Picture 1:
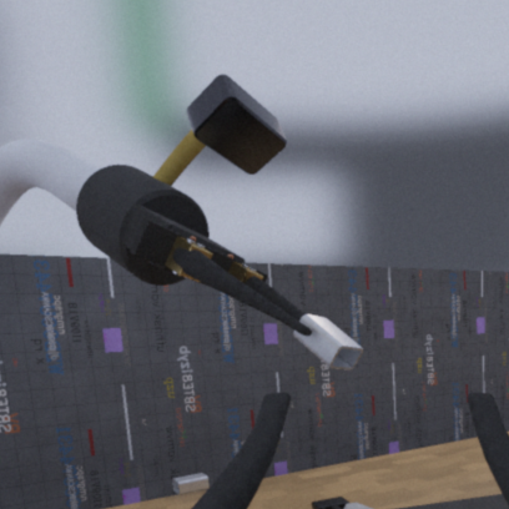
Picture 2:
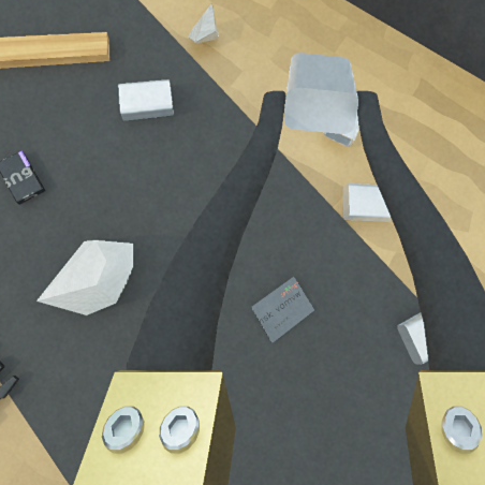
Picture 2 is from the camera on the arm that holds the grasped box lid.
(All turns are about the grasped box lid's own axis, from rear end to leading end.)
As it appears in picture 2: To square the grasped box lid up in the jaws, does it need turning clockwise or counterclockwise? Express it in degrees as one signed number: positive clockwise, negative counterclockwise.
-7
